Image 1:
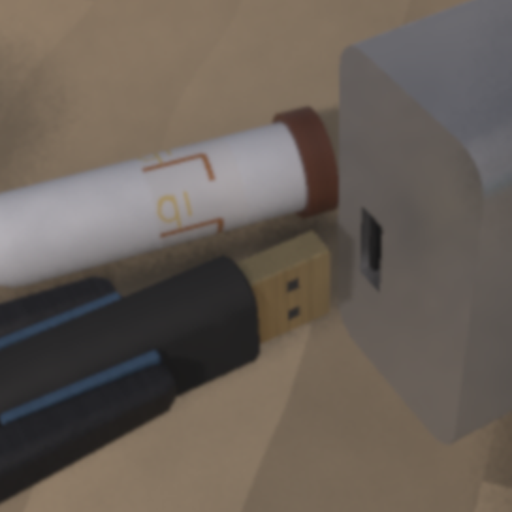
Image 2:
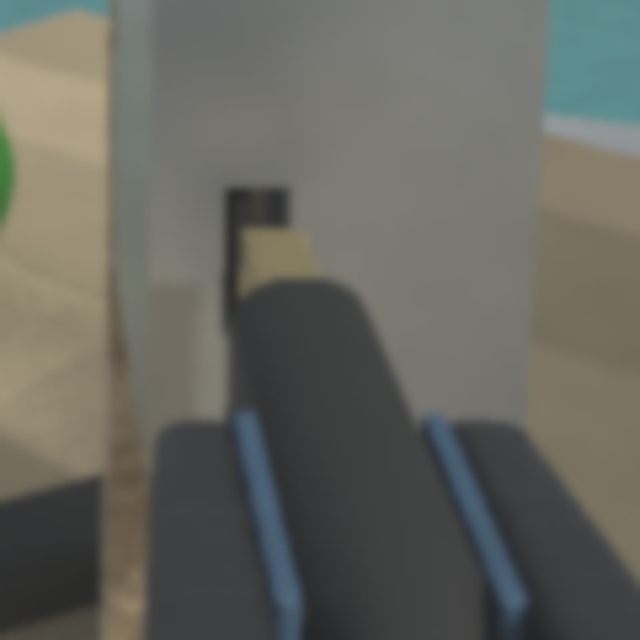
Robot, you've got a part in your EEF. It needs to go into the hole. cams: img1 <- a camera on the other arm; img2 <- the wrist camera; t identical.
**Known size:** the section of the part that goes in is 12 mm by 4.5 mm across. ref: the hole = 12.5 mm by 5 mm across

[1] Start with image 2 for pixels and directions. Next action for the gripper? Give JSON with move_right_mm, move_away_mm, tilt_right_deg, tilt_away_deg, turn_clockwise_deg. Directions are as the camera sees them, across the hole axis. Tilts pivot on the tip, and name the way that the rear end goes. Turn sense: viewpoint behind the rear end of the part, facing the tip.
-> {"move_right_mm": -0.1, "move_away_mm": 0.0, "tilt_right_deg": 0, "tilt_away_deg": 0, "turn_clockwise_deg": 0}
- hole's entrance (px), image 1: (370, 250)
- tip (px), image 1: (321, 272)
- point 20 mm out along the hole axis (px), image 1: (240, 307)
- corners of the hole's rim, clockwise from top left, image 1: (361, 204), (382, 227), (379, 293), (359, 271)
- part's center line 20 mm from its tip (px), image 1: (187, 331)
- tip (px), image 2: (270, 306)
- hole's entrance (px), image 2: (255, 263)
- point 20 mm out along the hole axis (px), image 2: (296, 387)
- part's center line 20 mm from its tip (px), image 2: (315, 445)
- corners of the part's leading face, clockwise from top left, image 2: (241, 229), (304, 228), (299, 383), (237, 383)
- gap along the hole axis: 8 mm
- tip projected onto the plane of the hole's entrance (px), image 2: (256, 263)
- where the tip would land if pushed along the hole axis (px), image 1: (371, 250)
